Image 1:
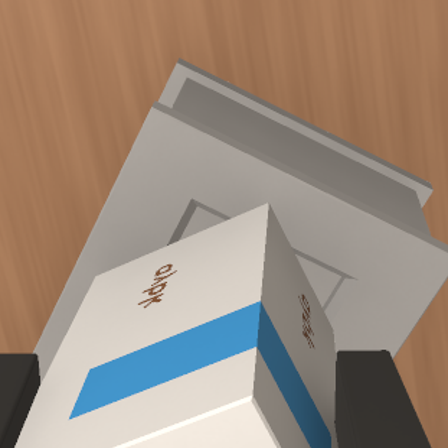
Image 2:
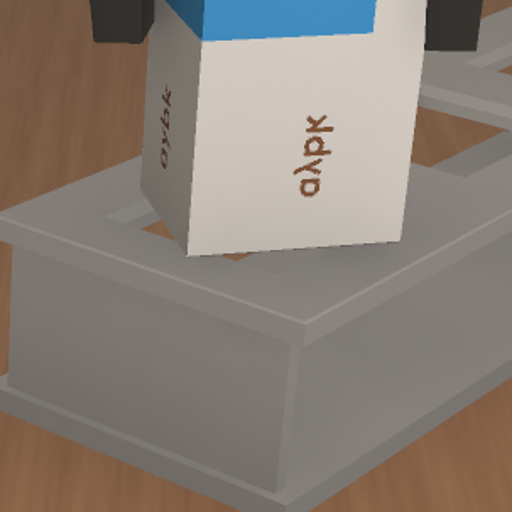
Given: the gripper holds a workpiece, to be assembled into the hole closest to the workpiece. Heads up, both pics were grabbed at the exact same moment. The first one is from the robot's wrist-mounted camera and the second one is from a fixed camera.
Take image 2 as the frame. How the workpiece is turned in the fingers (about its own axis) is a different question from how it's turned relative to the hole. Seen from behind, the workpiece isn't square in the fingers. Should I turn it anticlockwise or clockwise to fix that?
clockwise
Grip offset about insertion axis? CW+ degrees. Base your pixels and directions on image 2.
-25°
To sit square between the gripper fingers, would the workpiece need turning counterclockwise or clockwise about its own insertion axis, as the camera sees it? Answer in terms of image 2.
Clockwise
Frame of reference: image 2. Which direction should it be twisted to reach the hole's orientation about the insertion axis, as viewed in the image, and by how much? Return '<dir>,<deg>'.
counterclockwise,37
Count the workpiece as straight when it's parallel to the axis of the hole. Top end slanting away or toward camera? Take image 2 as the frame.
toward
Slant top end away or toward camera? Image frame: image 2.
away
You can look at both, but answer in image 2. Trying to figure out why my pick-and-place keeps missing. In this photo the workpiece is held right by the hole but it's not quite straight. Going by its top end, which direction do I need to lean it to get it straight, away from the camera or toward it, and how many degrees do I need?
Away from the camera, 2°
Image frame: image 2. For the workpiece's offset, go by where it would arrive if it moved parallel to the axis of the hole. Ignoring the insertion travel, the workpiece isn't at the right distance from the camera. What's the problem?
It's too close to the camera.
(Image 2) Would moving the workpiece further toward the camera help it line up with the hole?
No
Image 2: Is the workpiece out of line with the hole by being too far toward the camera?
Yes
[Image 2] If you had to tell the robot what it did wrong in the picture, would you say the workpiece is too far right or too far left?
I'd say it's too far right.
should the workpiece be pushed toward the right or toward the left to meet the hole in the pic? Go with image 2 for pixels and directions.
toward the left
